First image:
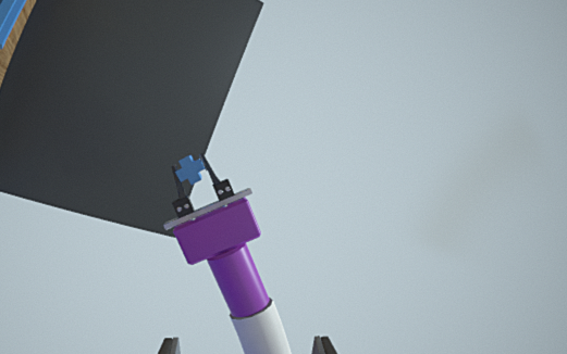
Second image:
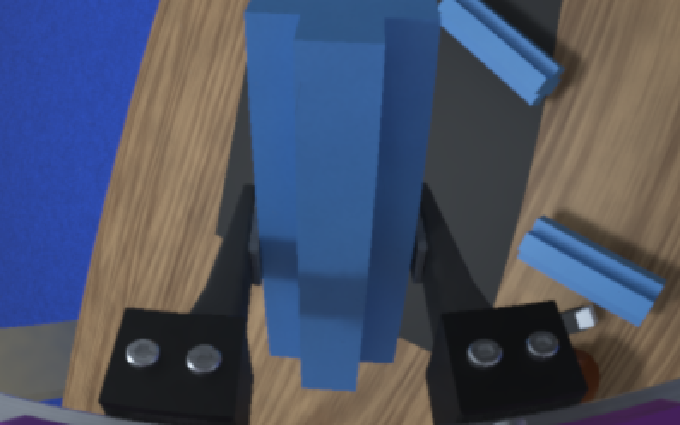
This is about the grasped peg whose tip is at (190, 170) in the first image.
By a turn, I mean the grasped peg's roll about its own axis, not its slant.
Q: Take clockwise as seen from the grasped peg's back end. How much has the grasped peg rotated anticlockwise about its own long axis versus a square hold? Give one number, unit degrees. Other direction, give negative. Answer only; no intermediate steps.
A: -5

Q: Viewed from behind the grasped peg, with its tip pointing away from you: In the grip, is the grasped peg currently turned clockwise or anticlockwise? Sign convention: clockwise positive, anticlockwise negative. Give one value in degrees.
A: 5

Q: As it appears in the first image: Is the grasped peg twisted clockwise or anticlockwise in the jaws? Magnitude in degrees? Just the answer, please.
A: Anticlockwise, 5°

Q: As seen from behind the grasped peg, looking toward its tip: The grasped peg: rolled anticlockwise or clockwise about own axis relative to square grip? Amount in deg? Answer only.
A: Clockwise, 5°
